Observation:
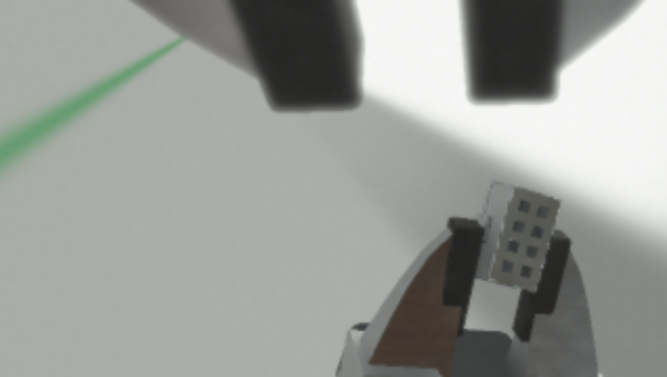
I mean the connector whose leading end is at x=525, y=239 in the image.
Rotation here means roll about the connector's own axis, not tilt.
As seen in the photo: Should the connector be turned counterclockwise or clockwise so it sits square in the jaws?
Counterclockwise
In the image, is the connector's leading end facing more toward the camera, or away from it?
Toward
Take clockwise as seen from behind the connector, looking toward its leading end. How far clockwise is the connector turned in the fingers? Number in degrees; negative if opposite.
-9
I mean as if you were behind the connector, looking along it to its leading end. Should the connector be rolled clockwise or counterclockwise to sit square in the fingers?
Clockwise
